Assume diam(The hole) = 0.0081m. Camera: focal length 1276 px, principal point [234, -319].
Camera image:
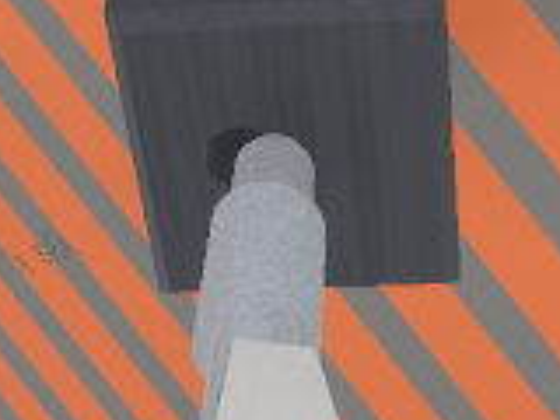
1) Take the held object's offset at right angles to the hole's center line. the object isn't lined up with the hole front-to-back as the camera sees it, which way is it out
forward, toward the camera
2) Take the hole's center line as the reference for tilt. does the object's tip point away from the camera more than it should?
yes
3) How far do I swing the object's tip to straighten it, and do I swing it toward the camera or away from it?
8°, toward the camera
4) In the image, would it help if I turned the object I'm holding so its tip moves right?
No
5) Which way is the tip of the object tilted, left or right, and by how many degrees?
Right, 3 degrees
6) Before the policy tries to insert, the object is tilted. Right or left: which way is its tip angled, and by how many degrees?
Right, 3 degrees
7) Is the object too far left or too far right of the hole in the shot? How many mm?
Right, 3 mm
